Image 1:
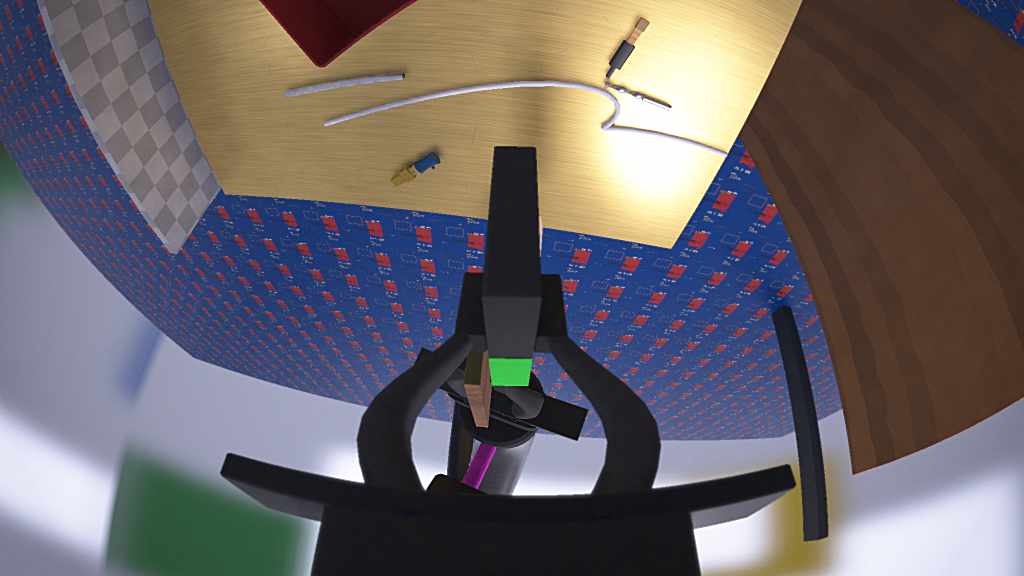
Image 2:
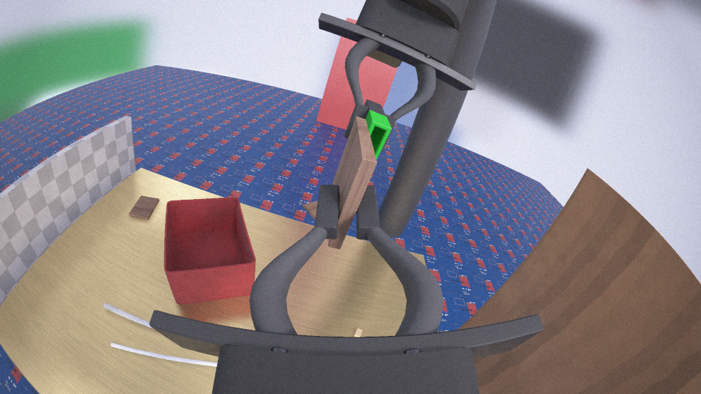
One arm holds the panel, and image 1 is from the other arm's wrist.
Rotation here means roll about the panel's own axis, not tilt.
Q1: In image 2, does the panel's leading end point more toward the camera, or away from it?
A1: away
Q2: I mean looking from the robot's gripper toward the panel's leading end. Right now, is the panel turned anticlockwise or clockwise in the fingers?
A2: clockwise
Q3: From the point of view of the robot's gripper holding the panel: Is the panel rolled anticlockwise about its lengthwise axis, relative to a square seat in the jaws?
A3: no
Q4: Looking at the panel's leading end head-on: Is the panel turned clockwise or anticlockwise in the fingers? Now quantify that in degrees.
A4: anticlockwise, 18°
